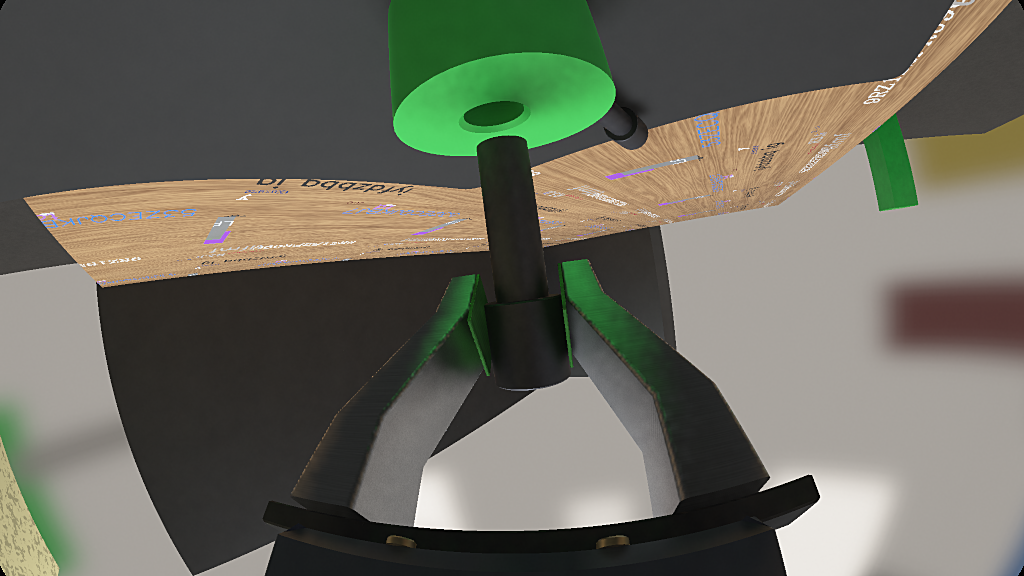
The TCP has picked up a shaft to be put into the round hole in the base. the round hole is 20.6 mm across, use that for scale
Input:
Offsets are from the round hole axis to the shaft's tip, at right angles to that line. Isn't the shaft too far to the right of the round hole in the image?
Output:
Yes

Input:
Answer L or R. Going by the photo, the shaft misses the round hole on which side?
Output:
R

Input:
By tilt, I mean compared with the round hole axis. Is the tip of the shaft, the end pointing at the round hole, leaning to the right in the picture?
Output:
Yes
